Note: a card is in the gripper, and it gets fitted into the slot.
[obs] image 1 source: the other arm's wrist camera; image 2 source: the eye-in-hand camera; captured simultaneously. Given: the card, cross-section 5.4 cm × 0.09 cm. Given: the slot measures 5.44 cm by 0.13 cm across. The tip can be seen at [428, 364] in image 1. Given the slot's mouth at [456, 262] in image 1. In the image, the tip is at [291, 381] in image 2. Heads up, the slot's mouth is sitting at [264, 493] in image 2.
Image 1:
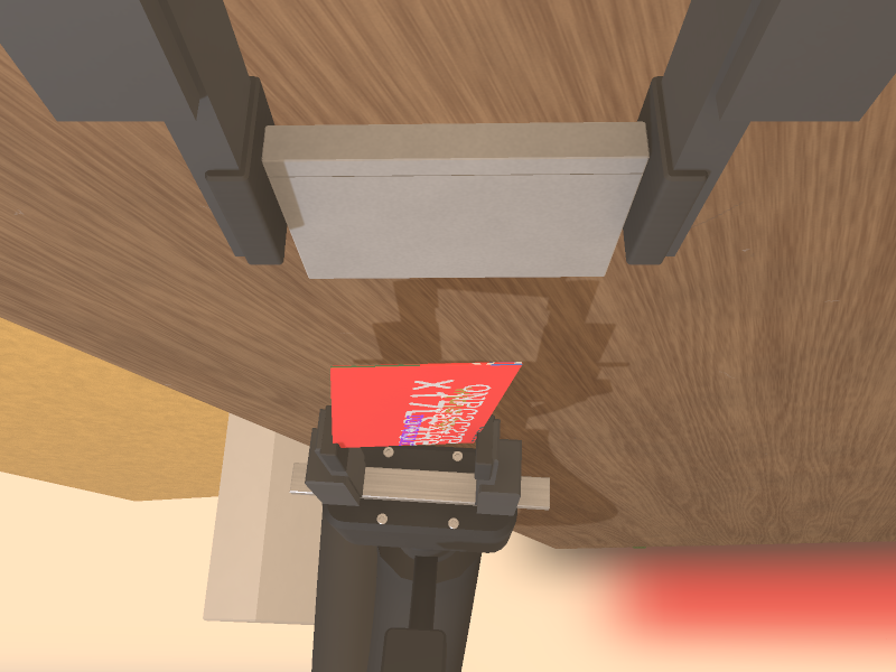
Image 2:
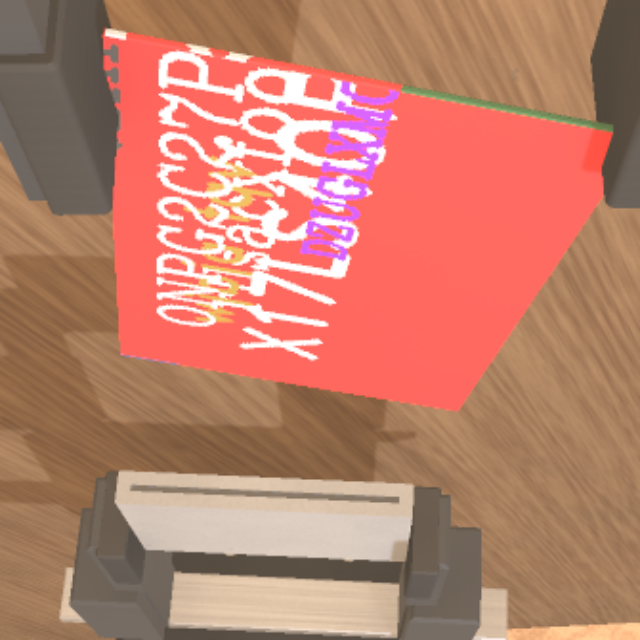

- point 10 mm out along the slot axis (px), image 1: [456, 284]
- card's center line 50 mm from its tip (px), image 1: [412, 417]
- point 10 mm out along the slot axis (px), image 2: [261, 479]
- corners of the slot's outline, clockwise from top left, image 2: [135, 484], [394, 496], [394, 503], [134, 491]
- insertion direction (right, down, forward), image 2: [-0.01, 0.39, 0.92]
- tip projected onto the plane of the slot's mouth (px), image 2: [305, 489]
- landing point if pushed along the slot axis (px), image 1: [415, 257]
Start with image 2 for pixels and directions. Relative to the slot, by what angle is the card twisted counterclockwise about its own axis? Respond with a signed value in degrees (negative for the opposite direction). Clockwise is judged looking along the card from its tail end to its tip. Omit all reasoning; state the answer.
-4
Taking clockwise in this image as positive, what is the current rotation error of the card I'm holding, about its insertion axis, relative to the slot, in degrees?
+4°
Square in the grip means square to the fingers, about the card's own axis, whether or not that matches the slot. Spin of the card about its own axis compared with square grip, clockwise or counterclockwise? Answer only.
clockwise
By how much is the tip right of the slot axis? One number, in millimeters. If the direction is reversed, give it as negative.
8.3
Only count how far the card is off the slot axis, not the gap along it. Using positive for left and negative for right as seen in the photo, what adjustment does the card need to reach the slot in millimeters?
+8.3 mm
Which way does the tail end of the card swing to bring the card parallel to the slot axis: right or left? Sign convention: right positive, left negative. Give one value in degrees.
-8
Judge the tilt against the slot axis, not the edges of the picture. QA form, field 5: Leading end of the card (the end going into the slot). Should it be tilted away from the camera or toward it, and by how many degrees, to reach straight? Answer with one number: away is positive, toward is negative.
-2°
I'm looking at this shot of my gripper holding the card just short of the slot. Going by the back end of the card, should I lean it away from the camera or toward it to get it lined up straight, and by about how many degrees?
Away from the camera, 2°
